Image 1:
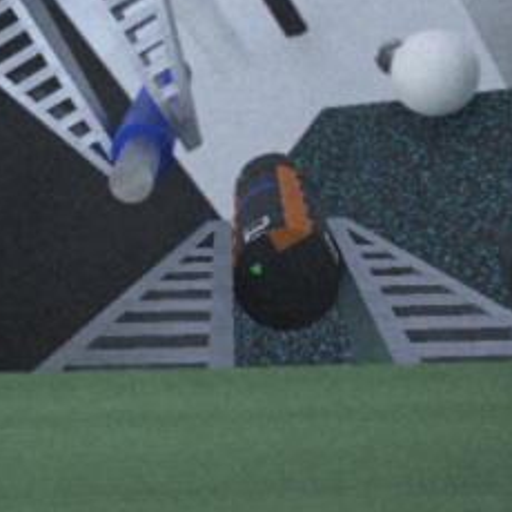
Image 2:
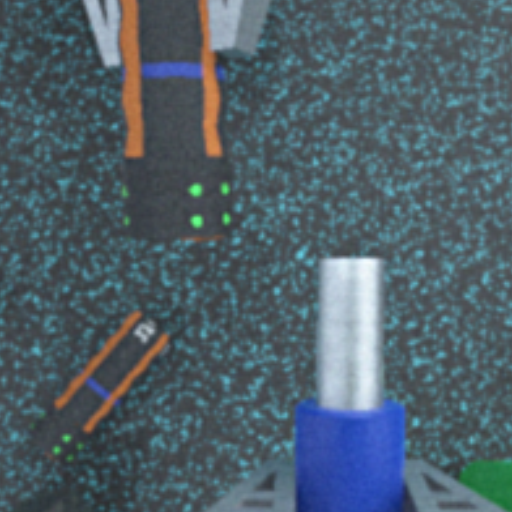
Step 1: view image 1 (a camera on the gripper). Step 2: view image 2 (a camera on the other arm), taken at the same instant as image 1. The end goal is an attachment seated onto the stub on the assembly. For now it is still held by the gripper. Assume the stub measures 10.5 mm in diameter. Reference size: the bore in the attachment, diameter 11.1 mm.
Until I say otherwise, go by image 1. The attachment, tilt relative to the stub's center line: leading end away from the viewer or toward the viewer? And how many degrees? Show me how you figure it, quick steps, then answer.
If it were straight, the attachment would be seen about 21° from end-on
It's seen about 15° from end-on
Its tail end leans 21 - 15 = 6° toward the viewer, so its leading end points away from the viewer
Final answer: 6 degrees away
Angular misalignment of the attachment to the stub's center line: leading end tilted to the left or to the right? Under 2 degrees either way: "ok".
Right
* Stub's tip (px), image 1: (130, 182)
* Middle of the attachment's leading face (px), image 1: (274, 191)
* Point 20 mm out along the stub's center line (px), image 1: (119, 213)
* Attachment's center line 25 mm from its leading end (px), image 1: (278, 222)
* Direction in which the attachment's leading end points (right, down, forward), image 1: [0.02, -0.10, 0.99]
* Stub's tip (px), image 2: (351, 258)
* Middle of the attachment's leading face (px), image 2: (180, 236)
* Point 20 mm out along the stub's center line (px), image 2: (352, 127)
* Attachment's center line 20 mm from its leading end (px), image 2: (175, 120)
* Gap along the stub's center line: 3.8 mm
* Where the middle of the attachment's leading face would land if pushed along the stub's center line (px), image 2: (180, 258)
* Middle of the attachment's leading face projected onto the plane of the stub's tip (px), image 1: (273, 186)
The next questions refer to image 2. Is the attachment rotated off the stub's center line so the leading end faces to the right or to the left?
Right
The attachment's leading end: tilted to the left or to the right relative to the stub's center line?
Right
